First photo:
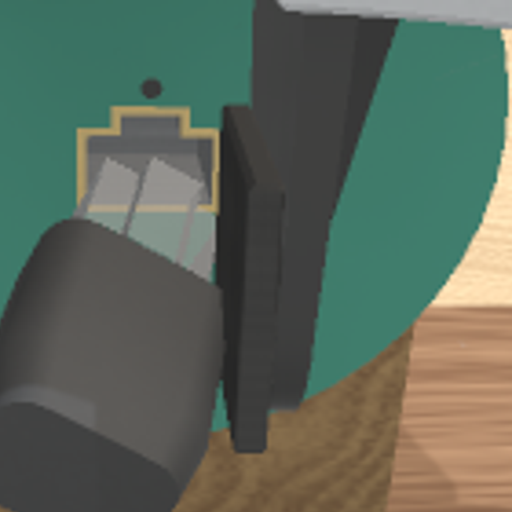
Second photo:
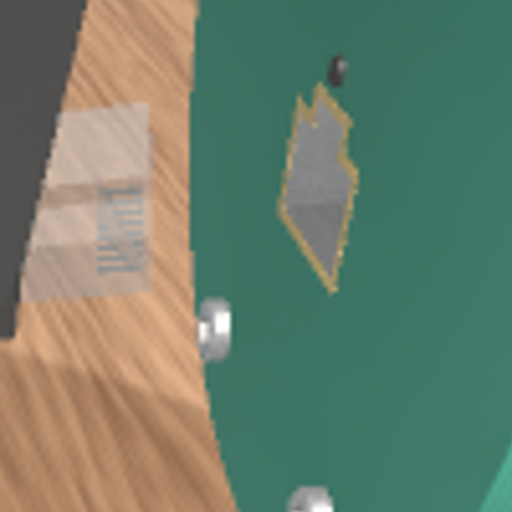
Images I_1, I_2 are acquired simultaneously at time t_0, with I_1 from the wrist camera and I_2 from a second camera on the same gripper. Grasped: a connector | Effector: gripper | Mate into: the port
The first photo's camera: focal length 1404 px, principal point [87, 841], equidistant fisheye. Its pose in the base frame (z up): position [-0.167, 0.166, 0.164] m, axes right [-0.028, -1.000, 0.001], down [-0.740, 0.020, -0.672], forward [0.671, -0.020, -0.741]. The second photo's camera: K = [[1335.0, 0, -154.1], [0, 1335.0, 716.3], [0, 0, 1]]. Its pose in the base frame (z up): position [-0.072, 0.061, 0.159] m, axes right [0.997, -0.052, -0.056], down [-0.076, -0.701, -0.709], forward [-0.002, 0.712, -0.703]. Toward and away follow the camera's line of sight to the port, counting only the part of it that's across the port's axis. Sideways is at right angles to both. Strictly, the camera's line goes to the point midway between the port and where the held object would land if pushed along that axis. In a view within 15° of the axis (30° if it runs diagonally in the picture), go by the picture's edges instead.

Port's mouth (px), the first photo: [149, 170]
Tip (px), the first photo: [148, 213]
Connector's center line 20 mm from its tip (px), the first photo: [113, 332]
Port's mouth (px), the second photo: [315, 194]
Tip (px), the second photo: [150, 198]
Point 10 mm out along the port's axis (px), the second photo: [180, 204]
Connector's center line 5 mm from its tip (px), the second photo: [82, 205]
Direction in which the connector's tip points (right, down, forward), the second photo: [0.97, -0.02, -0.22]
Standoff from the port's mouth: 12.0 mm
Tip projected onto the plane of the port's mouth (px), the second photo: [312, 185]
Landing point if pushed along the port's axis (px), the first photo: [139, 168]

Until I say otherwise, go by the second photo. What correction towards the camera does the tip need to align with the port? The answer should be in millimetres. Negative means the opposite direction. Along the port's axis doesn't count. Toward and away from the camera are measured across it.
+0.7

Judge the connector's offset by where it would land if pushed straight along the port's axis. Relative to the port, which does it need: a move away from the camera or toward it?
toward

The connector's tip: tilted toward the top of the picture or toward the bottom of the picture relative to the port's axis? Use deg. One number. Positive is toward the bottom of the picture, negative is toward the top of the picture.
-1

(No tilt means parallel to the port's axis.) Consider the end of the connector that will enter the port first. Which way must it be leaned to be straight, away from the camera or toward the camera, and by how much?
Away from the camera, 13°

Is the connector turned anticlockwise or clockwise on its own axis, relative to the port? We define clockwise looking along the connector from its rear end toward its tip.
Clockwise

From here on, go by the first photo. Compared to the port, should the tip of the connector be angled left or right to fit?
Left.

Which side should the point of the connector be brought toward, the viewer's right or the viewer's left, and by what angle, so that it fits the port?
The viewer's left, 12°

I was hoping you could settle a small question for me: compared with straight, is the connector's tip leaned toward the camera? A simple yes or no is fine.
Yes

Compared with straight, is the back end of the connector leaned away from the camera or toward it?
Away from the camera

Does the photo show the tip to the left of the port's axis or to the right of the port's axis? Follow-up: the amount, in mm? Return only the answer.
Left, 0.9 mm

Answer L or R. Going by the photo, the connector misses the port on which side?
L
